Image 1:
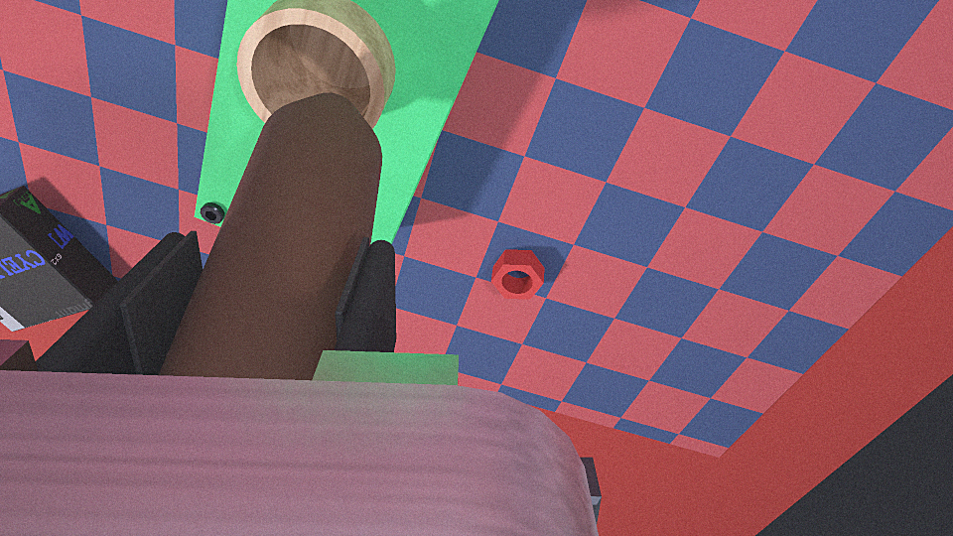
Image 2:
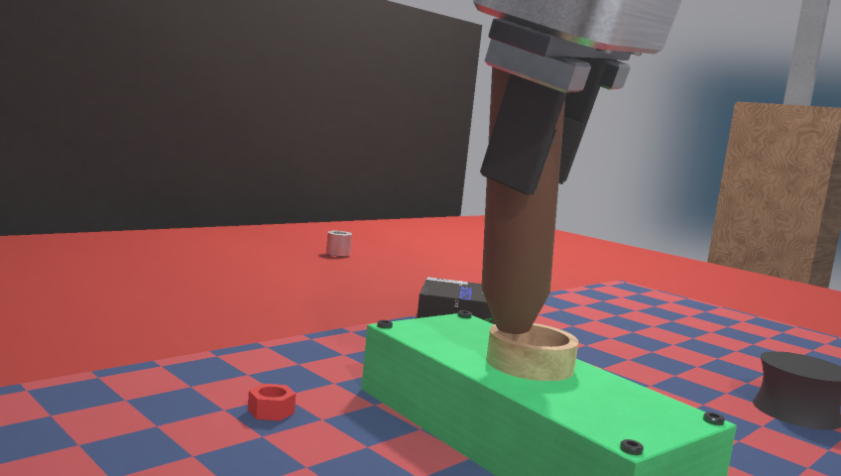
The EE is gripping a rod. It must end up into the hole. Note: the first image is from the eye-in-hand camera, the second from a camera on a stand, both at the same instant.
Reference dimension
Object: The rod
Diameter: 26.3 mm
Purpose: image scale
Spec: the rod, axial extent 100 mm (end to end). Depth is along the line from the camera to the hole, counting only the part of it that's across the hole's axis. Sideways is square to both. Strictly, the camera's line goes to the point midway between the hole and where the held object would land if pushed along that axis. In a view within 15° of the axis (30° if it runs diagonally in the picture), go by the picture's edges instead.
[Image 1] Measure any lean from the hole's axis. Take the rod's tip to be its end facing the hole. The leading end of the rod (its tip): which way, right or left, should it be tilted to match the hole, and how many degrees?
Right, 7°
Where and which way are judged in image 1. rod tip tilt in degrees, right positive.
-7
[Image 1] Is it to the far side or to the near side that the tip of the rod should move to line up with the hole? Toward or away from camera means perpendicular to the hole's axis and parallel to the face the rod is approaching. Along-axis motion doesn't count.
Near side
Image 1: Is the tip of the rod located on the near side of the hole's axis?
No
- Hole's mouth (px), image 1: (310, 84)
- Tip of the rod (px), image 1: (331, 118)
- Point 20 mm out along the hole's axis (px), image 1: (281, 126)
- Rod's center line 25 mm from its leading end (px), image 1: (315, 178)
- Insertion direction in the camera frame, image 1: [0.11, -0.65, 0.75]
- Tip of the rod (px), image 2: (513, 327)
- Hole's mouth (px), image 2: (533, 334)
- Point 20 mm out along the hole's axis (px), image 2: (540, 285)
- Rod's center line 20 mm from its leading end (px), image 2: (516, 278)
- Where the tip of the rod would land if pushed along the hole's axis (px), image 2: (512, 333)
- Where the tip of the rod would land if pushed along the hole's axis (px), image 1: (334, 113)
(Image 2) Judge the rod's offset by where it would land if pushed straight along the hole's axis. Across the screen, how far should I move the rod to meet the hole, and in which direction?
8.3 mm to the right
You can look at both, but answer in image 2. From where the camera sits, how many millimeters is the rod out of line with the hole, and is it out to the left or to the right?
8.3 mm, to the left
